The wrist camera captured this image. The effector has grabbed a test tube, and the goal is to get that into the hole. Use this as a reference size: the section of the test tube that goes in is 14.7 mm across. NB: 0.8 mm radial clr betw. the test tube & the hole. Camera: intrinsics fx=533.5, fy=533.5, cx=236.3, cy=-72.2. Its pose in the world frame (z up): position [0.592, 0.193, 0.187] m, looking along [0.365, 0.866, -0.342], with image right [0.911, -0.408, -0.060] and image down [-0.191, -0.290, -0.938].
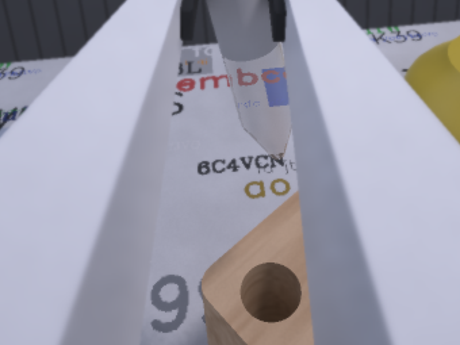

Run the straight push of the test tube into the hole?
Not yet. Tilt the test tube's top 9° to the right, pivoting on its bottom. Shift the test tube 3.6 mm to the left and 12.0 mm nearer to the camera. Then guide it straight in.
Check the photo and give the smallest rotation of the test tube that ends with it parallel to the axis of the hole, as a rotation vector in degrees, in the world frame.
[4, 9, 0]
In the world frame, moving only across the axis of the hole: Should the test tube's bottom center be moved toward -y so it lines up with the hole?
Yes
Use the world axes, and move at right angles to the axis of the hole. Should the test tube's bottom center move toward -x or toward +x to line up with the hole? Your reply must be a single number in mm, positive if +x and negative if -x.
-8.4
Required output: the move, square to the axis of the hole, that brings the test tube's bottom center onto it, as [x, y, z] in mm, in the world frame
[-8.4, -9.2, 0.0]
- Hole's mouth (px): [270, 290]
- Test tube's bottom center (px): [277, 154]
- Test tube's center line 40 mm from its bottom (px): [245, 25]
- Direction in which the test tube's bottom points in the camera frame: [0.22, 0.92, 0.33]
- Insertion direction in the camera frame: [0.06, 0.94, 0.34]
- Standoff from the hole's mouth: 34.5 mm
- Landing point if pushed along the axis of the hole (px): [281, 249]
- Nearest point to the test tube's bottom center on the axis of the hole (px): [265, 191]
